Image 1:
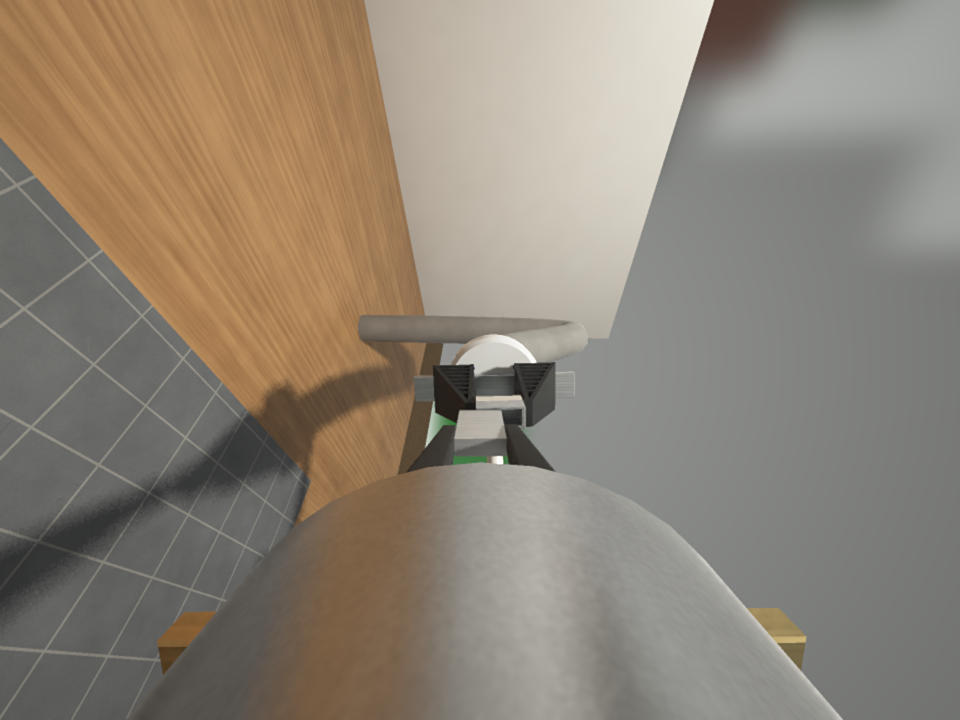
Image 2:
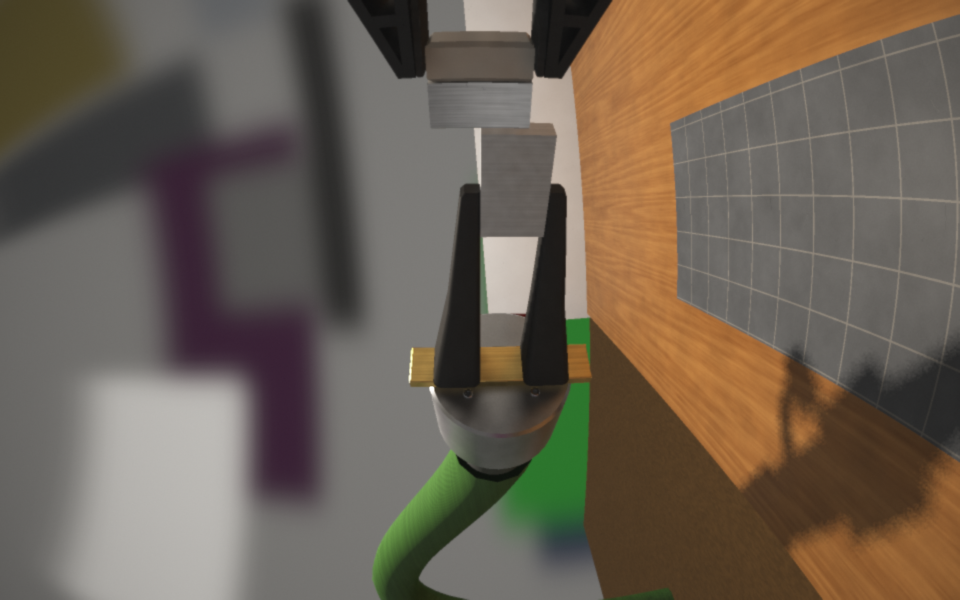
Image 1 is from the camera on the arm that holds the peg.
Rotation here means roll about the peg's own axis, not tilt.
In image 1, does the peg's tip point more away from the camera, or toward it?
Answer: Away

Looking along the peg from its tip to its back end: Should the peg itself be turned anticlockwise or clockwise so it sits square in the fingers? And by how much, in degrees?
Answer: 0 deg

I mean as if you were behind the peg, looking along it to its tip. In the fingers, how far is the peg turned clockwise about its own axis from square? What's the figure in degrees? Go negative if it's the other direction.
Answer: 0
